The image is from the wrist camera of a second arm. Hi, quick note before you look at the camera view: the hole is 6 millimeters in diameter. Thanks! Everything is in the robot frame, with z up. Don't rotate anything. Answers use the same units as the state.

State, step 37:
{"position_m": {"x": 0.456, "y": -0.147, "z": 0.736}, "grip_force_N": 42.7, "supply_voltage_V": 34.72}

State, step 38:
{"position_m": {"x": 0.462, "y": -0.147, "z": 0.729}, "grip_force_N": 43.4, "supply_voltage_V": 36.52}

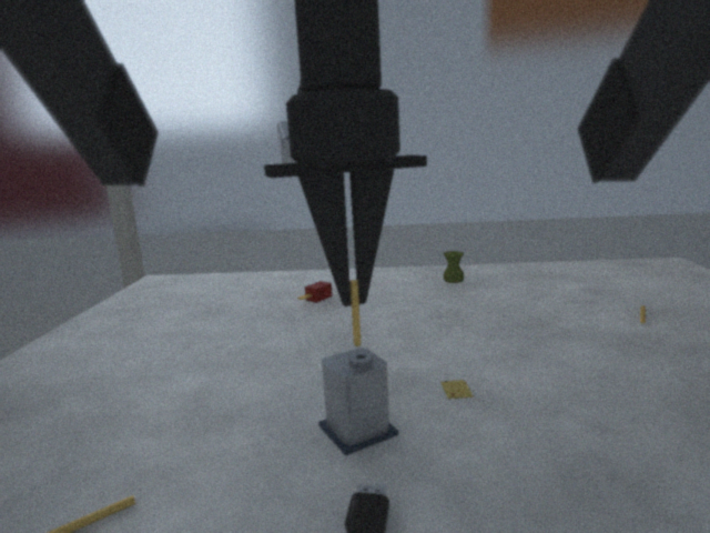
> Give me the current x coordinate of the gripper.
0.462

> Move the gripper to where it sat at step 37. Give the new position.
{"x": 0.456, "y": -0.147, "z": 0.736}
